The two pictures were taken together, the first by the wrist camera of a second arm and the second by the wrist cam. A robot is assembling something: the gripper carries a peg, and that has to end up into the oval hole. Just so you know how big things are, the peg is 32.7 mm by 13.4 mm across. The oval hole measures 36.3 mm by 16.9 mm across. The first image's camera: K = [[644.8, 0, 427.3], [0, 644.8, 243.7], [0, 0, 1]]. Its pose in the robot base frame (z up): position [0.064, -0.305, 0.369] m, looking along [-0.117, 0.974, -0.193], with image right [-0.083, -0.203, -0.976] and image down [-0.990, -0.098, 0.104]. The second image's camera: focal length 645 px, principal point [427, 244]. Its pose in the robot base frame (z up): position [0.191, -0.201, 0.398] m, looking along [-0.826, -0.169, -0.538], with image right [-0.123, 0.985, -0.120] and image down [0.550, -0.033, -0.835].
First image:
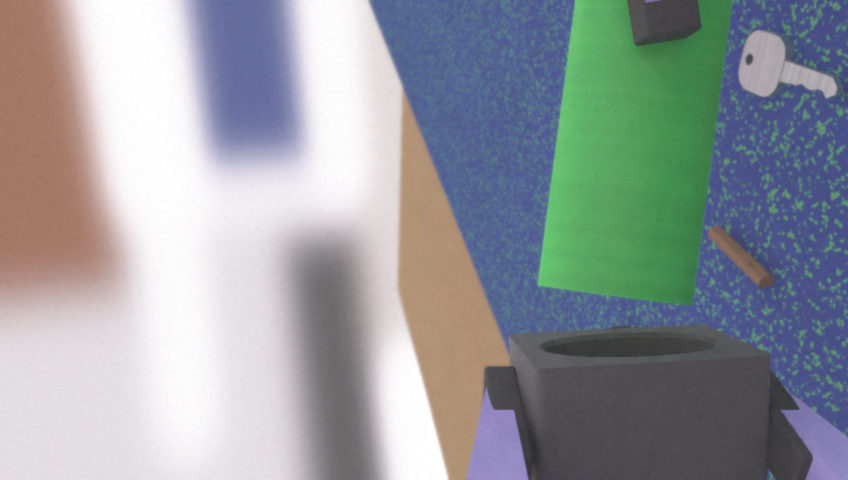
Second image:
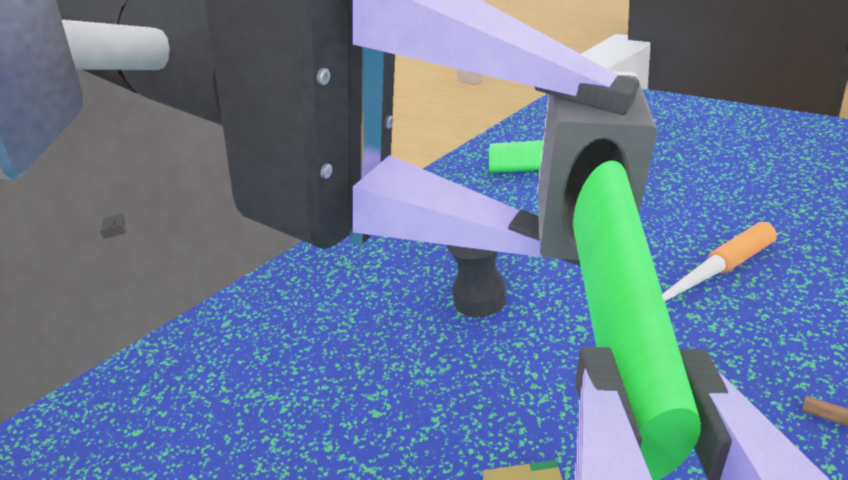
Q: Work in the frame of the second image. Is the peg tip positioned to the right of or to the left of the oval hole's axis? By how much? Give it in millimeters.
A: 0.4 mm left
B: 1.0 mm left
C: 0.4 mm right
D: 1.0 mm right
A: D
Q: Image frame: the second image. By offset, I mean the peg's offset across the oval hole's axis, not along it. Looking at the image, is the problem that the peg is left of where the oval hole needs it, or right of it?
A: It's right of it.
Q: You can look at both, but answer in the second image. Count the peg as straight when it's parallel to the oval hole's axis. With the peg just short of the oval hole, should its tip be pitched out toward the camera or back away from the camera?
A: Back away from the camera
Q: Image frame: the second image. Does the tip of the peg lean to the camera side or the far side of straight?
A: It leans to the camera side, by 11°.
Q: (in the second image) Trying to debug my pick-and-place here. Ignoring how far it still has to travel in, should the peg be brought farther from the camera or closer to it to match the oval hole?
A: Farther
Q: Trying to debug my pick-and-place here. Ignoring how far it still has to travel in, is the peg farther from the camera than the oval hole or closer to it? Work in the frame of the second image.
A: Closer
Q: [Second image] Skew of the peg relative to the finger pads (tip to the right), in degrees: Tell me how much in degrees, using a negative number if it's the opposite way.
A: -1
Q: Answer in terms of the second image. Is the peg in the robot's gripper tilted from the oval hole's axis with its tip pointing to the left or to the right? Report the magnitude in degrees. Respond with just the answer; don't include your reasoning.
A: 3 deg left
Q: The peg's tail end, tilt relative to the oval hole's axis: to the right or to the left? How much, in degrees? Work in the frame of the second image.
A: 3 deg right
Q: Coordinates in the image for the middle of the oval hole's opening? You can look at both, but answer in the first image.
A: [629, 343]
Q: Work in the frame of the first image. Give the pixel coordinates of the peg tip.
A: [615, 295]
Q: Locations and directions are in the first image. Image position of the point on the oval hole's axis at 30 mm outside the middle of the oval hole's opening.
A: [630, 199]
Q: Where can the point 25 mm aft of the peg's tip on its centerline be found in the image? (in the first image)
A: [631, 175]
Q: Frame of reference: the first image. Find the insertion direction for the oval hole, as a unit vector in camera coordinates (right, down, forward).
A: [0.03, 0.99, 0.11]
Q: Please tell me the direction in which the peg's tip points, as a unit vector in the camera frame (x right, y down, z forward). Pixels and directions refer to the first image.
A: [-0.13, 0.99, 0.00]
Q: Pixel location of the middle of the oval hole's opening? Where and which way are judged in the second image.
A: [594, 197]
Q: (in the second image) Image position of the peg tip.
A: [599, 208]
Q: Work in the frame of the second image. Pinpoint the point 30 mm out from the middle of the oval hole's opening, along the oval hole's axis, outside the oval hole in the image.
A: [604, 261]
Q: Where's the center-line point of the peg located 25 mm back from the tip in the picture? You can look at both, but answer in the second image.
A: [616, 278]
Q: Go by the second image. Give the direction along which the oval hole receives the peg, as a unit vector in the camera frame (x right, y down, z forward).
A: [0.12, -0.59, 0.80]
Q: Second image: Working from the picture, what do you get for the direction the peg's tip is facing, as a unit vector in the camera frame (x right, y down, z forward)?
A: [0.02, -0.73, 0.69]
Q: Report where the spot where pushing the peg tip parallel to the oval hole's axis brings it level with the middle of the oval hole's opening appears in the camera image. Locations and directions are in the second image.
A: [596, 188]
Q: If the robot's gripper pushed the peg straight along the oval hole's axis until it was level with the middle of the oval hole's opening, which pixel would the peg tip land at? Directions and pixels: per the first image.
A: [615, 344]
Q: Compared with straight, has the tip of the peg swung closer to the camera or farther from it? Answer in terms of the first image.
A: closer
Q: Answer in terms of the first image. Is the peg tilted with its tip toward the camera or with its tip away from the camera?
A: It's tilted 9° with its tip toward the camera.
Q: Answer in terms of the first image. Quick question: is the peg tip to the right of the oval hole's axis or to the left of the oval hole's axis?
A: left
